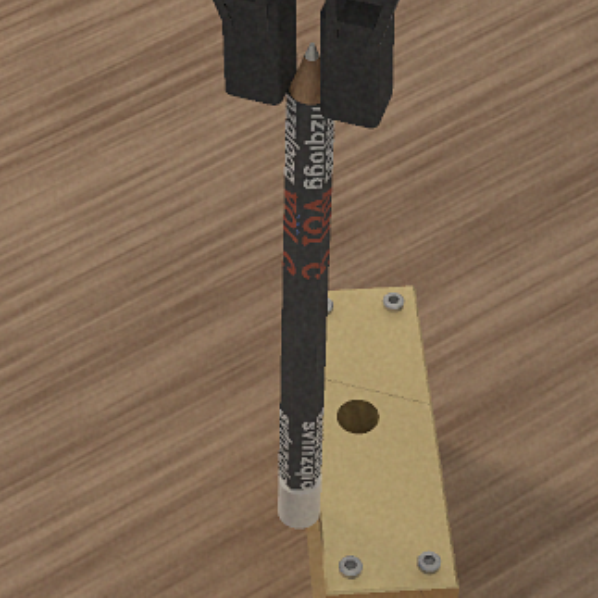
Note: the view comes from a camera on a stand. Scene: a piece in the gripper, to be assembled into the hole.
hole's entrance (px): (357, 416)
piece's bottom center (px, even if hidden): (298, 514)
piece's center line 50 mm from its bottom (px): (303, 356)
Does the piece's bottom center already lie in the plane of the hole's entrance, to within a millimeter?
yes
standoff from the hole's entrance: 0.3 mm
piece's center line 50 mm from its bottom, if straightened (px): (297, 360)
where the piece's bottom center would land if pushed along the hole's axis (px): (298, 514)
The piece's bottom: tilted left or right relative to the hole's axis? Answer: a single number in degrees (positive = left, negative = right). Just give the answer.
+1.2
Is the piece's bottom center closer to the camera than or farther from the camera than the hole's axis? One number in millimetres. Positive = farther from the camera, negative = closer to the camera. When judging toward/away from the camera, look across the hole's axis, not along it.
-25.6
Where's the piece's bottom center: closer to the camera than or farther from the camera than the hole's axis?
closer
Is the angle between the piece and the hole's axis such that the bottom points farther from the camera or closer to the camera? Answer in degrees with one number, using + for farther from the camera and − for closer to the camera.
-1.3
